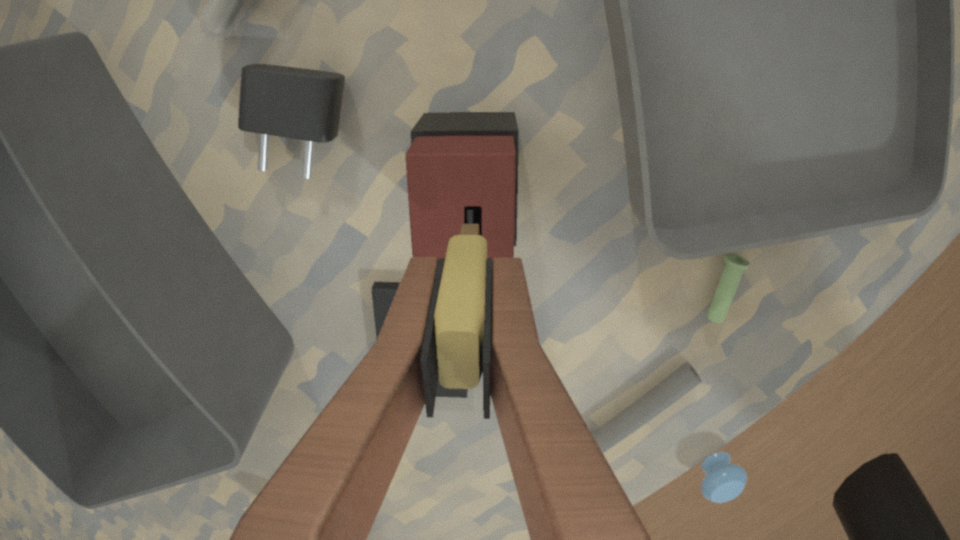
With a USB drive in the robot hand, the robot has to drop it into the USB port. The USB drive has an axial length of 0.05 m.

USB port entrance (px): (473, 226)
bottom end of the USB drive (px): (470, 244)
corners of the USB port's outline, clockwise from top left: (463, 206), (481, 206), (482, 246), (464, 246)
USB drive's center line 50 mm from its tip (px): (458, 360)
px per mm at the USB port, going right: 3.5
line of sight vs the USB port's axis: 23.3°
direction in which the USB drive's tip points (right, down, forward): [0.03, -0.47, 0.88]
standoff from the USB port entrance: 12 mm
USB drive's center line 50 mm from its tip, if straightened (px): (458, 361)
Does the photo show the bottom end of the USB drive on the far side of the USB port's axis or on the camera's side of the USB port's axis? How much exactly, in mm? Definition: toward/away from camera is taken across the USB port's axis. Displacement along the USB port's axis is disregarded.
0 mm
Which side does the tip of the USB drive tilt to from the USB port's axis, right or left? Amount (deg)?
right, 0.1°
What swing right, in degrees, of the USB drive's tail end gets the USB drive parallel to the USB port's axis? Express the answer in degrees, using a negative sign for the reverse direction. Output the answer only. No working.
0.1
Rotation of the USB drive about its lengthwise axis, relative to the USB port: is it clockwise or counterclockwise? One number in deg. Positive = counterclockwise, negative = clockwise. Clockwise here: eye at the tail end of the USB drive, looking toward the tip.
0.0
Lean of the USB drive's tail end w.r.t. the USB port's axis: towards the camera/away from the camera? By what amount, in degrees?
towards, 0.1°
